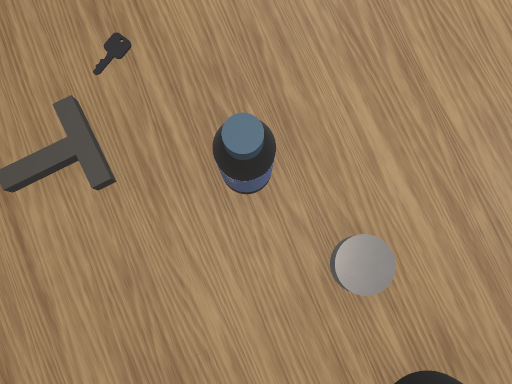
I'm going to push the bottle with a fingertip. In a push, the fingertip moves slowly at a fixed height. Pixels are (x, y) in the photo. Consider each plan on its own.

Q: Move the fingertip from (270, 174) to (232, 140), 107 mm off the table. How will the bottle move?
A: It starts to tip over.

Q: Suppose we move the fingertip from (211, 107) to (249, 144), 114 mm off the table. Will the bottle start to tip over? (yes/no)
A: yes
